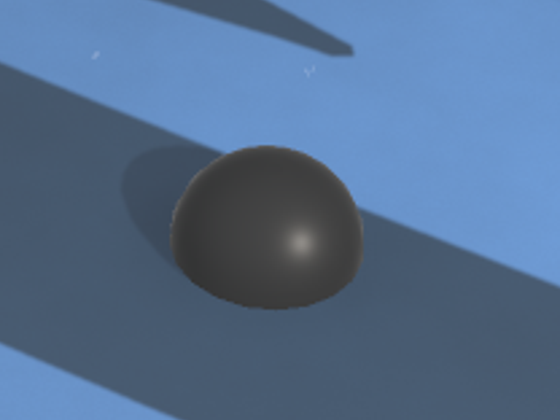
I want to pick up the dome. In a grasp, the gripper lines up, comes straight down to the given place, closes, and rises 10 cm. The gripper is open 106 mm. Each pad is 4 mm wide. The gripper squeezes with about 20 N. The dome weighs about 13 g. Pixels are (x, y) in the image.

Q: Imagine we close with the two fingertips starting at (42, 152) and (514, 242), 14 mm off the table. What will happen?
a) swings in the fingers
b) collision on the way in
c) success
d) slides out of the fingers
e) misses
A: d
